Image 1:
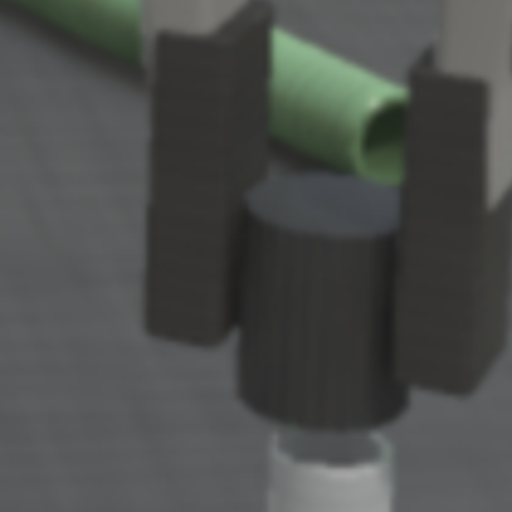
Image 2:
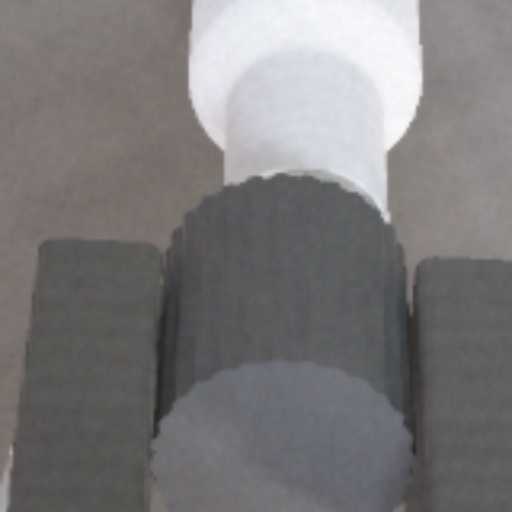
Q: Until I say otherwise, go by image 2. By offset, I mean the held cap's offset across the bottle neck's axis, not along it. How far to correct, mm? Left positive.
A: -1 mm
